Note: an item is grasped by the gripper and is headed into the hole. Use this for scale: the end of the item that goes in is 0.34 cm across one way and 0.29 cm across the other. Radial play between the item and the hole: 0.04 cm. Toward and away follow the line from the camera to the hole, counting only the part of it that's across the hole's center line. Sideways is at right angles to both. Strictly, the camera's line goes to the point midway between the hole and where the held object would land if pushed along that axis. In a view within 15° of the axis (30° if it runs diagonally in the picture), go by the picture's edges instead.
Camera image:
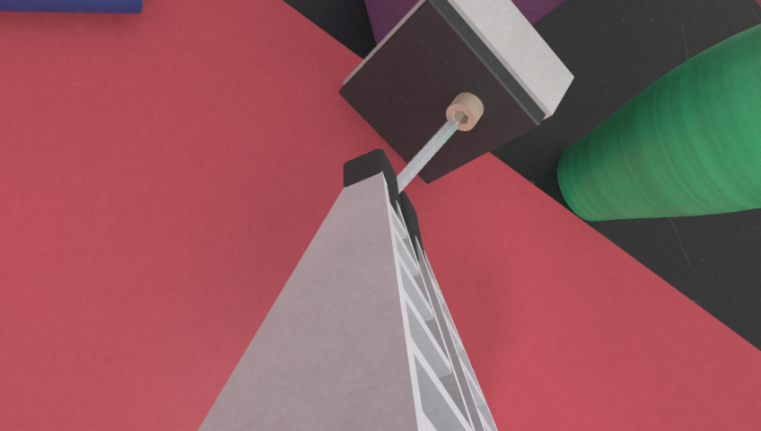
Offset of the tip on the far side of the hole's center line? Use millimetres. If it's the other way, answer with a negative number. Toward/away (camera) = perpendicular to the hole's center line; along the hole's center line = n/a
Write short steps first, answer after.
Tip at (452, 124), hole at (460, 117)
Gap along the axis ≈ 3.4 mm
Pushed straight in, it lands at (458, 115)
Its miss has a component of 0.6 px towards the camera
Scale that way ≈ 3.0 px/mm
Offset = 0.6 / 3.0 = 0.2 mm
=> -0.2
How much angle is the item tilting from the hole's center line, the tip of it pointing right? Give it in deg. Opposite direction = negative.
5
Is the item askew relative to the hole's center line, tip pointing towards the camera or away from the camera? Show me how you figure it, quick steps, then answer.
If it were straight, the item would be seen about 45° from end-on
It's seen about 54° from end-on
Its back end leans 54 - 45 = 9° away from the camera, so its tip points towards the camera
=> towards
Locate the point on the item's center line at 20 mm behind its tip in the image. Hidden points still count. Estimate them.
(403, 178)
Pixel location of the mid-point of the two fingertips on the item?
(381, 190)
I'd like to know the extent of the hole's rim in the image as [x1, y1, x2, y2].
[453, 111, 467, 124]
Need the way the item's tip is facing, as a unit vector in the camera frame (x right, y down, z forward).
[0.61, -0.68, 0.40]
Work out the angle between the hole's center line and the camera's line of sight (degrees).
44 degrees
